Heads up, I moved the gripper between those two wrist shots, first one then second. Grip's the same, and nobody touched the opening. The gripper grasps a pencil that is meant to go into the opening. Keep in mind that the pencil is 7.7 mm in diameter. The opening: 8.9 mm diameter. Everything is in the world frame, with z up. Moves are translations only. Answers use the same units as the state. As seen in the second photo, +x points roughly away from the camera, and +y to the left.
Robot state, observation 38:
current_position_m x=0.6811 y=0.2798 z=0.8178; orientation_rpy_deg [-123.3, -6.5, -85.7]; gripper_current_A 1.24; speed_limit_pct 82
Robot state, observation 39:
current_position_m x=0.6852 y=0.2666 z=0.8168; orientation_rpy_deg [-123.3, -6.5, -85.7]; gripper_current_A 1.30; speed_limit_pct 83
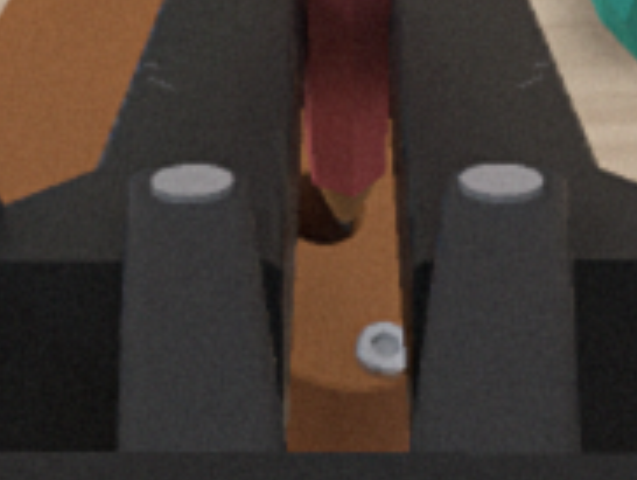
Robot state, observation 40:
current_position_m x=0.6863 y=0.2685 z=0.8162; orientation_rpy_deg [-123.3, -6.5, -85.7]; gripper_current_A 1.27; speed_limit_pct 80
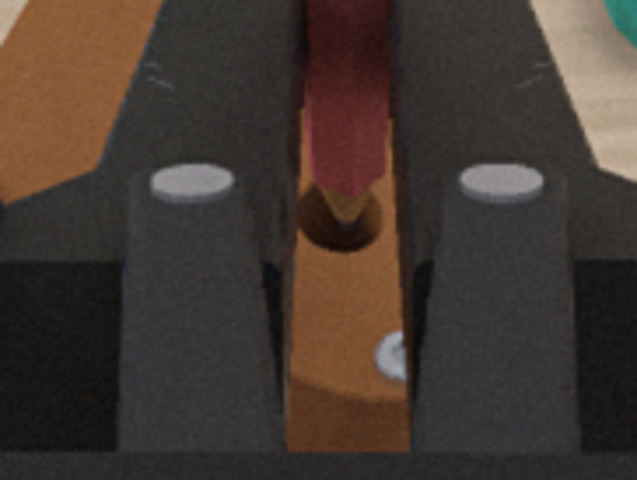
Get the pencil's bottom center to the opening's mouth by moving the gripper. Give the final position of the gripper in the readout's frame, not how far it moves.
x=0.6945 y=0.2686 z=0.8061
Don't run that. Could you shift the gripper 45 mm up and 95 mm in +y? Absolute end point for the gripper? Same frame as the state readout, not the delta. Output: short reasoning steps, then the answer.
Now at x=0.6863 y=0.2685 z=0.8162
Move by x=0.0000 y=0.0950 z=0.0450
x: 0.6863 + 0.0000 = 0.6863
y: 0.2685 + 0.0950 = 0.3635
z: 0.8162 + 0.0450 = 0.8612
Answer: x=0.6863 y=0.3635 z=0.8612
